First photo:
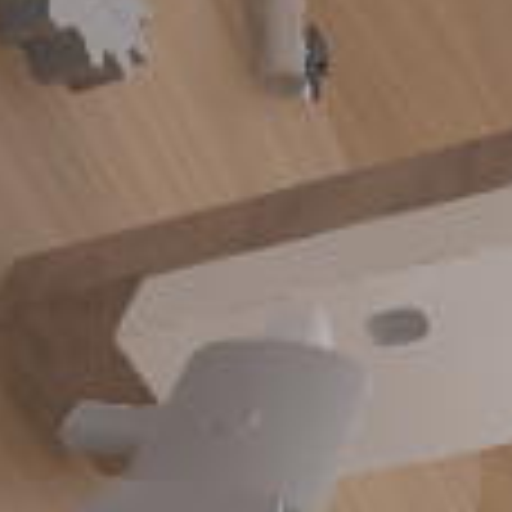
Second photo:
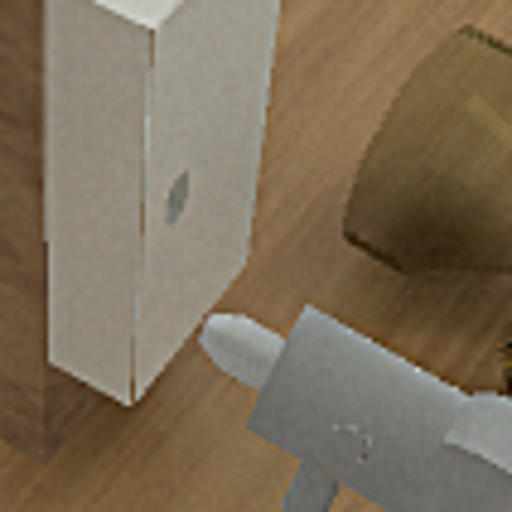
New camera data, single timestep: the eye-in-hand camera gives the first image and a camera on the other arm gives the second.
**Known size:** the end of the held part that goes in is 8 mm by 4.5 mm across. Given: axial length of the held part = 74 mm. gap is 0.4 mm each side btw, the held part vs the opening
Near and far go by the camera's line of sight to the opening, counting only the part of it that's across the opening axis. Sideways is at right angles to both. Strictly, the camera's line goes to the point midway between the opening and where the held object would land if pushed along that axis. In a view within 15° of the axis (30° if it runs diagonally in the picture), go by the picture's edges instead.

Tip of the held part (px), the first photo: (307, 312)
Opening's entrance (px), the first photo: (396, 327)
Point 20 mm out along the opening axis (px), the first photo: (372, 426)
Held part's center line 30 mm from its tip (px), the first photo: (219, 505)
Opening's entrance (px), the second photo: (177, 199)
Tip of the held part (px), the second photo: (205, 327)
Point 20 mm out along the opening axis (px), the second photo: (313, 270)
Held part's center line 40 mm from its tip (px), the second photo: (492, 492)
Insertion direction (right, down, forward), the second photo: [-0.85, -0.44, 0.28]
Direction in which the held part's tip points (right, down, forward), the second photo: [-0.86, -0.49, 0.15]
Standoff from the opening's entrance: 12.2 mm
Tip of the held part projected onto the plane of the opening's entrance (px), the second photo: (122, 282)
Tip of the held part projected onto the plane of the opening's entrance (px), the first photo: (327, 256)
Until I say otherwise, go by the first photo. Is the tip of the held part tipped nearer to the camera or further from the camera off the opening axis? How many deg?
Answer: Nearer, 7°
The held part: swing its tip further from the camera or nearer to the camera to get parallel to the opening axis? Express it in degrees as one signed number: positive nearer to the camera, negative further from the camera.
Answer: -7
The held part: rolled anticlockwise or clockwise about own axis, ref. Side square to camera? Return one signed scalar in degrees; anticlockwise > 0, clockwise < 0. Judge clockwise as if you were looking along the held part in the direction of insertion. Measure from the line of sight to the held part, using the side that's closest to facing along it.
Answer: +29
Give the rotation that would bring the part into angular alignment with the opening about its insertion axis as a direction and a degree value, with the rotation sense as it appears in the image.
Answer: anticlockwise 15 deg
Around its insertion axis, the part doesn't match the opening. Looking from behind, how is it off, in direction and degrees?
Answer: Clockwise by 15°
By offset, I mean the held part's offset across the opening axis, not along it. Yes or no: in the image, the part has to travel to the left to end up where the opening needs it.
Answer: No
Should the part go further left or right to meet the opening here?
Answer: right
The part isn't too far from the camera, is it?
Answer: No, it isn't.
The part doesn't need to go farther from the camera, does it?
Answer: Yes, it does.
